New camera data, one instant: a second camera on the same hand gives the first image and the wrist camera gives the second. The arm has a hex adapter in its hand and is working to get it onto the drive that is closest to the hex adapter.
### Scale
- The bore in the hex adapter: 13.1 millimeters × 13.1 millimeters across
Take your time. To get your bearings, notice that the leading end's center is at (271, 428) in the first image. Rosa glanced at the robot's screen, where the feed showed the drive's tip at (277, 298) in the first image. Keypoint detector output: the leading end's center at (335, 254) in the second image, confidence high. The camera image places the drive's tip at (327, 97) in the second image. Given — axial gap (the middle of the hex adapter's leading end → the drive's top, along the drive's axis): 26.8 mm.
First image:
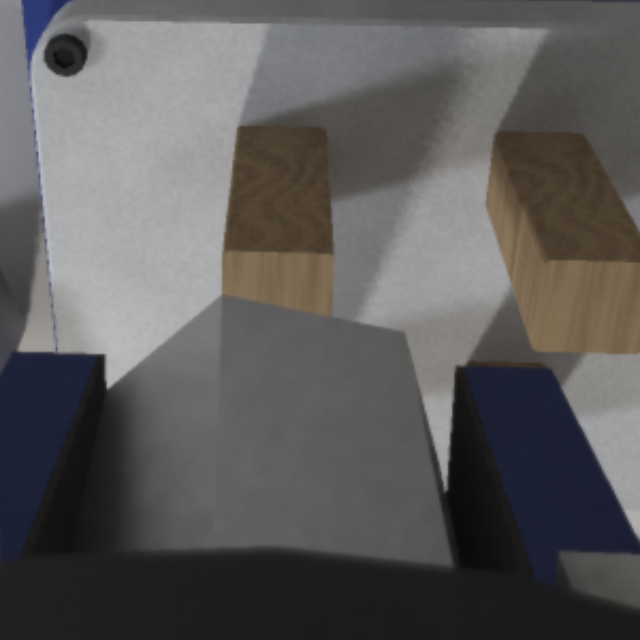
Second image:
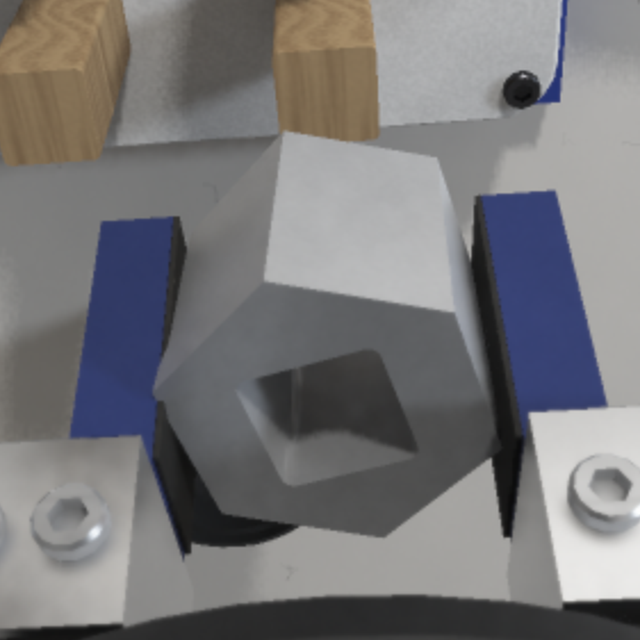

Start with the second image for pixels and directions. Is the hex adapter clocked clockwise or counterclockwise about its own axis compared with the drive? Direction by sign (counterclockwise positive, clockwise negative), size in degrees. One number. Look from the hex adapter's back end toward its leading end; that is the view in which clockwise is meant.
15.8
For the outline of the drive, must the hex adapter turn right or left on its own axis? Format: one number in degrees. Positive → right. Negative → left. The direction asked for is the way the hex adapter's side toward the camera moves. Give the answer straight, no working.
15.8
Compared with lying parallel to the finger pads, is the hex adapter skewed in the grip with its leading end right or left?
Right
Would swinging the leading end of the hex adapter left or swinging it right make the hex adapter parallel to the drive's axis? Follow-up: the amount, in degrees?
Left, 2.5 deg
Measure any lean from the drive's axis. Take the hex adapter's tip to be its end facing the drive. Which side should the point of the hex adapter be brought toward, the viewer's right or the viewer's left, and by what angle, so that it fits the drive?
The viewer's left, 2.5°
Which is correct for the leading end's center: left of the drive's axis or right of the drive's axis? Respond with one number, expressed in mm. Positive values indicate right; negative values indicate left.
0.3
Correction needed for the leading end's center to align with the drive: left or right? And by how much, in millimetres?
Left, 0.3 mm
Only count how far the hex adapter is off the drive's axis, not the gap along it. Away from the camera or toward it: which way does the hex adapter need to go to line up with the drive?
toward
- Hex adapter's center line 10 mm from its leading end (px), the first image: (274, 520)
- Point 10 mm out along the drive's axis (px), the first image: (275, 354)
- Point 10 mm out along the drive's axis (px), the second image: (328, 136)
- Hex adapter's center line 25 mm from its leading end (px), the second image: (329, 405)
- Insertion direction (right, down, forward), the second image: [0.00, -0.63, 0.78]
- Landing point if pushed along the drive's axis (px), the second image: (330, 135)
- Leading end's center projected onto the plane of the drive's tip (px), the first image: (276, 260)
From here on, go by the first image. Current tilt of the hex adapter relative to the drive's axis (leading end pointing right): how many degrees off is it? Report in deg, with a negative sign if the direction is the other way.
-2.4
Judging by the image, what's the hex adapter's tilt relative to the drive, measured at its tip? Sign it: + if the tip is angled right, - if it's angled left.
-2.4°
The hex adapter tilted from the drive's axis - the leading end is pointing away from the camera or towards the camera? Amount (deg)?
Towards, 2.2 deg
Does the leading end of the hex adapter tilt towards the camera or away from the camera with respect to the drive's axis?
Towards
